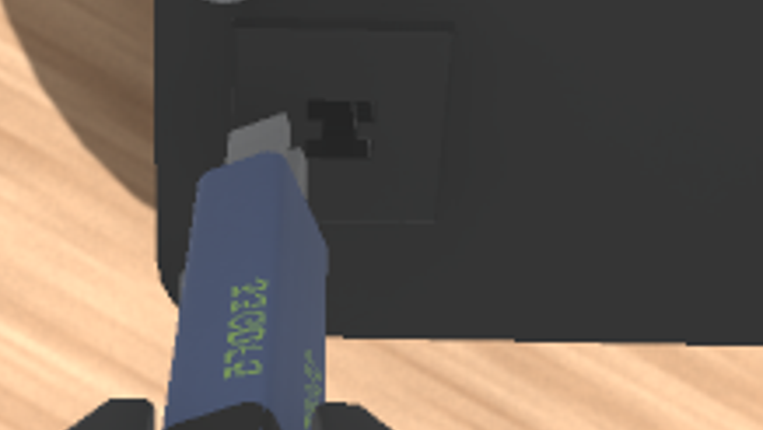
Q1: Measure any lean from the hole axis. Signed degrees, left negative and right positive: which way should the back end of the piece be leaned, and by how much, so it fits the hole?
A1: +2°
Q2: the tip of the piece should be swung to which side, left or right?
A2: left
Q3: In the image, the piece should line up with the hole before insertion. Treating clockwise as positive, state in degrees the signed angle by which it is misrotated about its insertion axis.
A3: -24°
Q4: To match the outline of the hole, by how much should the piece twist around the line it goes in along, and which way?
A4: Clockwise, 24°.
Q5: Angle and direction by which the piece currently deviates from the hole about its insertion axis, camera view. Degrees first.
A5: 24° counterclockwise
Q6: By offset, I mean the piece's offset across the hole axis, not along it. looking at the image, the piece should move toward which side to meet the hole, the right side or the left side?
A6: the right side
